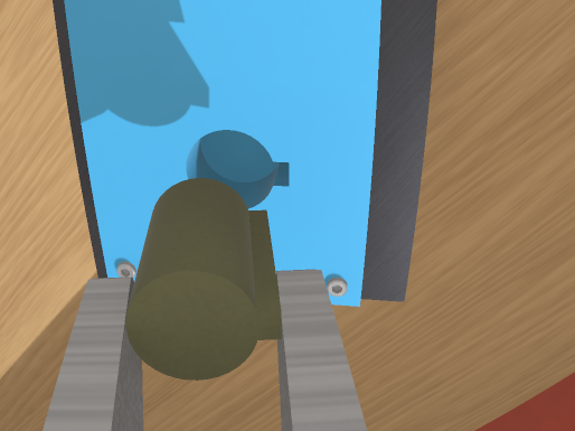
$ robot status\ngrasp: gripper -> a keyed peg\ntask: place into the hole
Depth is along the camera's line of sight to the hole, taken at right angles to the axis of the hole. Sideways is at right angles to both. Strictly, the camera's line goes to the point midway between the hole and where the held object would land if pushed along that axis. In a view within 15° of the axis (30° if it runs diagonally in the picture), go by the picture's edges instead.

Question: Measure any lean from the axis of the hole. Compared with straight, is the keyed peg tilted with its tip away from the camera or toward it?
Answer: It's tilted with its tip away from the camera.
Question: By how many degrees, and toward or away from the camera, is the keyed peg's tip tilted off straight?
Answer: 9.8 degrees, away from the camera.
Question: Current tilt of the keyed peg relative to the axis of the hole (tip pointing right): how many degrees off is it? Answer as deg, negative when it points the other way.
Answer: -8.1
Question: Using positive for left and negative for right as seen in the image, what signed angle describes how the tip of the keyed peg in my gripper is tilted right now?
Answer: 8.1°
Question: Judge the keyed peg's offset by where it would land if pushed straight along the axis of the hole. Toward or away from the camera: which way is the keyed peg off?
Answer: Away from the camera
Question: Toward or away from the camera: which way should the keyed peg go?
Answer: Toward the camera
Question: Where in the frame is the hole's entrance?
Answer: (229, 171)
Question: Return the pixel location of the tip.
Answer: (201, 224)
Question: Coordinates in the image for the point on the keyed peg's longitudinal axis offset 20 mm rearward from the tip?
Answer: (196, 282)
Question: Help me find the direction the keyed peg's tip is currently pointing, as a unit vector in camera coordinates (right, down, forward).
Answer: [-0.02, -0.46, 0.89]
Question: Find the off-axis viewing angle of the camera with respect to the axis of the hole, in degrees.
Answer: 28.6
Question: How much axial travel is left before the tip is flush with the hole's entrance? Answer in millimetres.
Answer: 20 mm
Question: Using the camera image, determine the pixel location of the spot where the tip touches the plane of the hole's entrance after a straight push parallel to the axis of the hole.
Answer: (223, 174)
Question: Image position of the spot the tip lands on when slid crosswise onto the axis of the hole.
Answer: (208, 222)
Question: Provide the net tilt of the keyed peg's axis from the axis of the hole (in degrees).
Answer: 12.7
